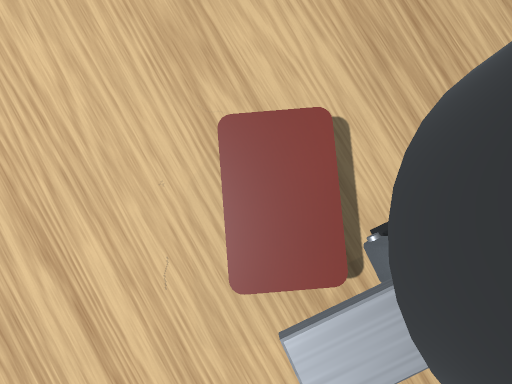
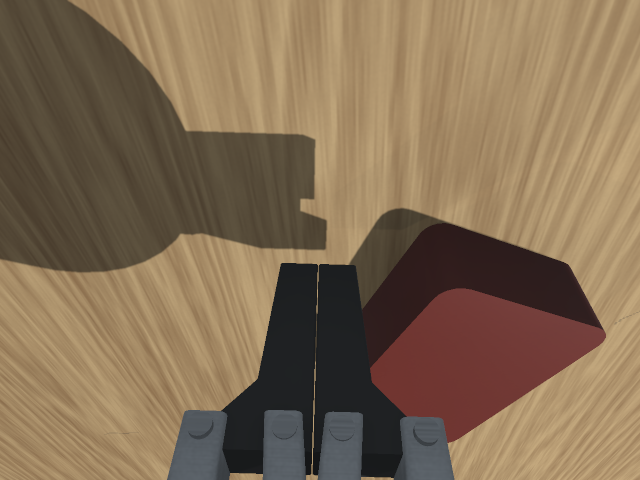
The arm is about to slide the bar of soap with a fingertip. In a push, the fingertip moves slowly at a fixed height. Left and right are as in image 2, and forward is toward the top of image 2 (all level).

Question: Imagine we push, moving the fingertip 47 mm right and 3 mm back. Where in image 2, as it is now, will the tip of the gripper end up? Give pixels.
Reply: (493, 290)

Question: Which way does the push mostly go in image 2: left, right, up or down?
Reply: right

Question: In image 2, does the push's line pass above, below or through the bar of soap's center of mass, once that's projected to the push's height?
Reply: Above it

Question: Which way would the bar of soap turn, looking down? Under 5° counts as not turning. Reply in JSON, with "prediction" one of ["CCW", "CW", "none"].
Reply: {"prediction": "CW"}
